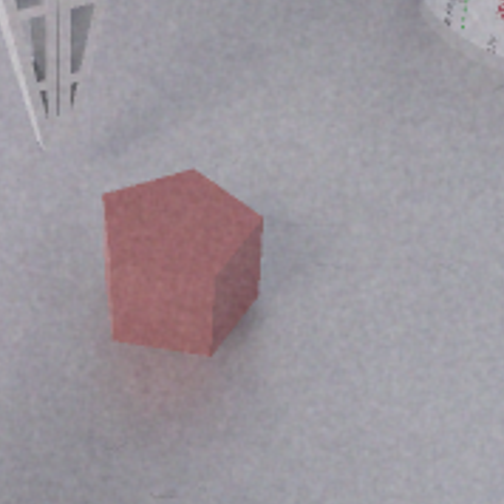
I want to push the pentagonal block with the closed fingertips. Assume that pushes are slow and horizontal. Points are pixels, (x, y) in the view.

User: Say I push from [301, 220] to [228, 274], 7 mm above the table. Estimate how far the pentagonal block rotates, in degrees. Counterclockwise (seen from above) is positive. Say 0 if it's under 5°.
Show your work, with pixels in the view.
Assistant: In the view, it goes mostly left.
The center of mass is at [176, 262]. Projected to the push's height, it's at [176, 277].
The push's line passes below the center of mass.
Pushing left, below the center of mass, turns it clockwise.
Answer: -22
